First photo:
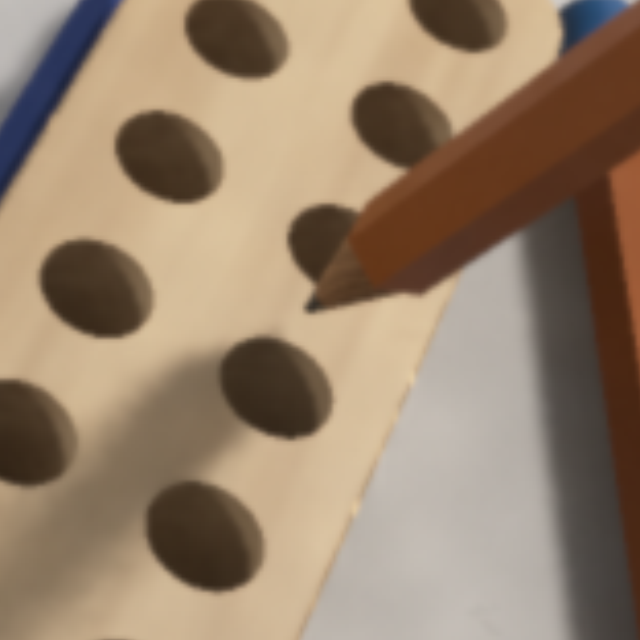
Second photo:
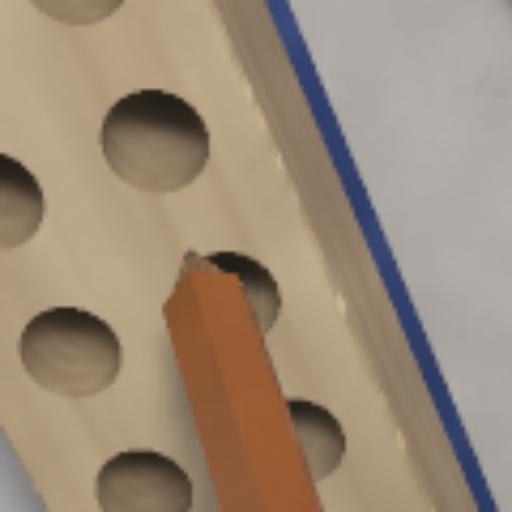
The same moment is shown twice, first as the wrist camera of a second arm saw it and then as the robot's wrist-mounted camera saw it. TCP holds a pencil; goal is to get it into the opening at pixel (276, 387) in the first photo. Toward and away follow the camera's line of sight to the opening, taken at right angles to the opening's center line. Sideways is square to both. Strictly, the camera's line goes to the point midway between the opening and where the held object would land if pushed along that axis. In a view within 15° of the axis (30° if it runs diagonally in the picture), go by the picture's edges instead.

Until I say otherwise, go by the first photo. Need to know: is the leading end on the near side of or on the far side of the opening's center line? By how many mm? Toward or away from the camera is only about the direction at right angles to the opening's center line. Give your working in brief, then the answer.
The first photo: leading end at [308, 309], opening at [276, 387]
The second photo: leading end at [190, 253], opening at [229, 299]
Let g be the gap along the axis, d the offset away from the first photo's camera, and s the offset to the right in the first photo
s ≈ -2.1 mm
In the first photo it looks 7.3 mm out along the axis: 0.66 g + 0.75 d + 0.01 s = 7.3
In the second photo it looks -4.0 mm out along the axis: 0.48 g - 0.82 d - 0.32 s = -4.0
Solving: g = 2.8 mm, d = 7.3 mm
So: 7.3 mm to the far side
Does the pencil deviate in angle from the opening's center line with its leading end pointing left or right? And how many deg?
12 degrees left
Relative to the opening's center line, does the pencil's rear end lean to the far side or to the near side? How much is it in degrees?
2 degrees to the near side
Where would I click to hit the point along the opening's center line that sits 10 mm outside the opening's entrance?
[324, 326]
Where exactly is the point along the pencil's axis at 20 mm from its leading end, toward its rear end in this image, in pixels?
[447, 211]
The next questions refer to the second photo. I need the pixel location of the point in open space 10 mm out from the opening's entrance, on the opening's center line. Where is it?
[223, 345]
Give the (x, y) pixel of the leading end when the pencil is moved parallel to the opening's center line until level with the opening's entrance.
[192, 241]
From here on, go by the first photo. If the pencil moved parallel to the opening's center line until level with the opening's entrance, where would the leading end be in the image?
[295, 326]
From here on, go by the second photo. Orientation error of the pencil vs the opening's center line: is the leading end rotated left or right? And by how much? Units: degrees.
12 degrees left
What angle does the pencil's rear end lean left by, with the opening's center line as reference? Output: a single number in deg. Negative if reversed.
-12
